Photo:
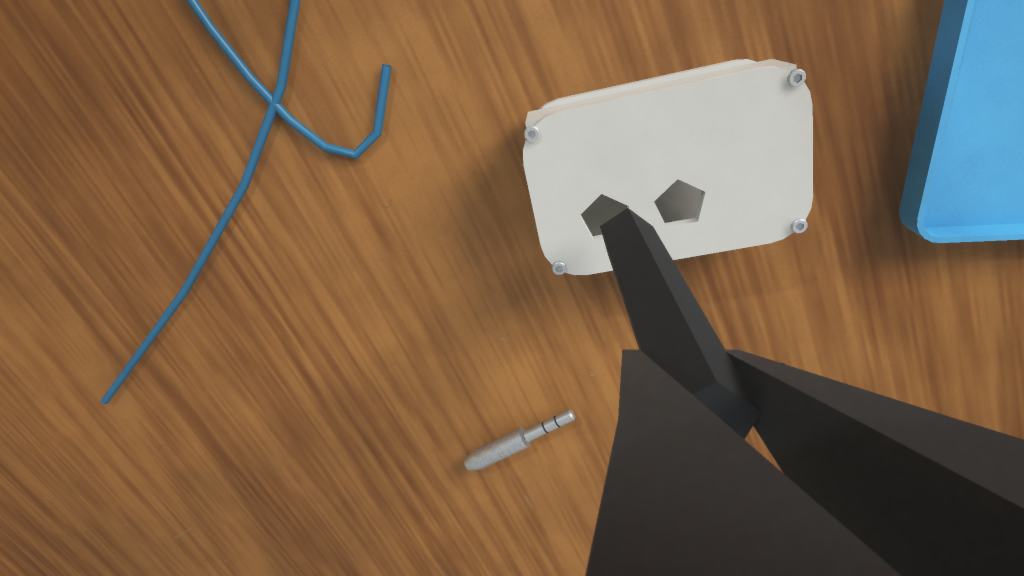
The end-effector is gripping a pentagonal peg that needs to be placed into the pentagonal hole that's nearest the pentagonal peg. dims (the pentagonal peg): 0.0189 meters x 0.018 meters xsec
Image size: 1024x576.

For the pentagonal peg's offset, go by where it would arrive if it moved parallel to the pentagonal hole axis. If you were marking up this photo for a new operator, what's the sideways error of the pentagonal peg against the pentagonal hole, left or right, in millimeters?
Right, 5.7 mm
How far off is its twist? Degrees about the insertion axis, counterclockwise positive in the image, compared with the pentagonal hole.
-12
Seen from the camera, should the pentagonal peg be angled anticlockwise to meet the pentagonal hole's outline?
Yes
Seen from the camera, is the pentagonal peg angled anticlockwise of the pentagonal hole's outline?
No
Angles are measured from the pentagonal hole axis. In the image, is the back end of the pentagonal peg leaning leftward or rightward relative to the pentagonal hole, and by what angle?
Rightward, 2°
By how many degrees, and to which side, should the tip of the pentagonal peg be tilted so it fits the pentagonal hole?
2° to the right
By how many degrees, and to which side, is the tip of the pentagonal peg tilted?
2° to the left
